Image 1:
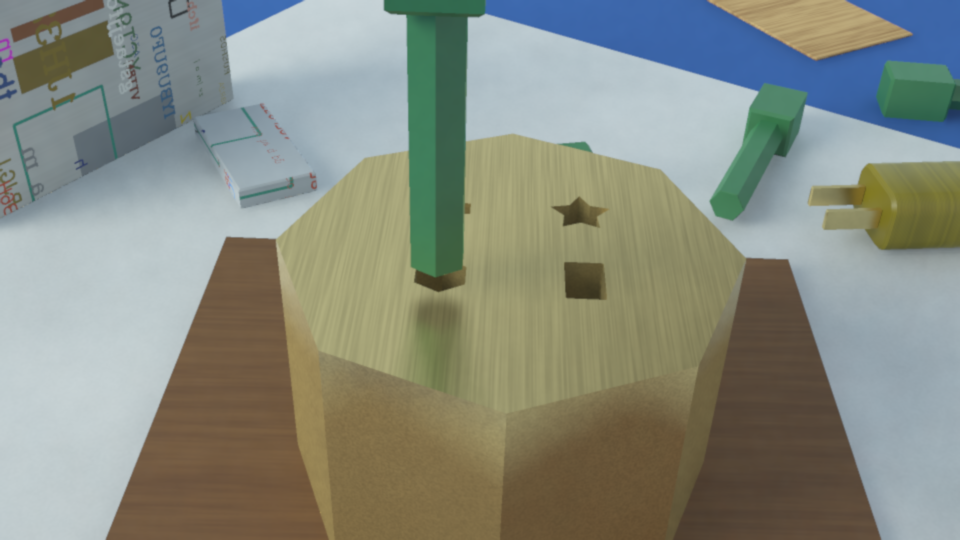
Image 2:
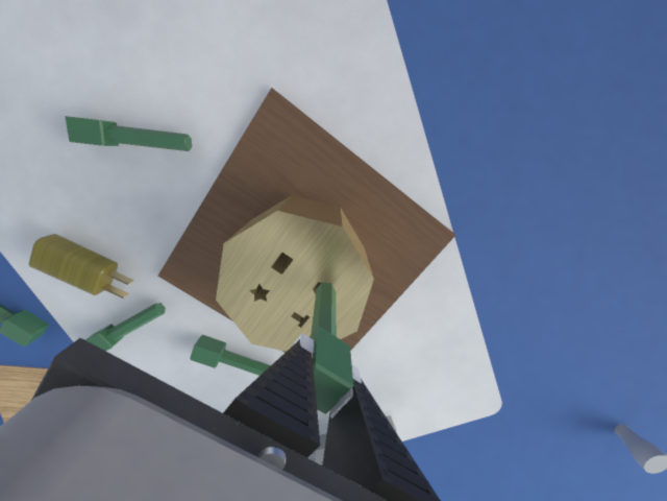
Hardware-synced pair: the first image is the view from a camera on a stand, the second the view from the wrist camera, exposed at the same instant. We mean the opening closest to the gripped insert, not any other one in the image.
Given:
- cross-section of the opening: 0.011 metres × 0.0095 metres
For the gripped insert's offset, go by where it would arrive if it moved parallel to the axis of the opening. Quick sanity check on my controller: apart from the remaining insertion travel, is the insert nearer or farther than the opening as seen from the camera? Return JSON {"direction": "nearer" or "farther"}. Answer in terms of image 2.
{"direction": "nearer"}
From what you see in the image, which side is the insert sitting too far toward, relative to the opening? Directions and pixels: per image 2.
The right
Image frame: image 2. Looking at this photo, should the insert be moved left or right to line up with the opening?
It should be moved left.
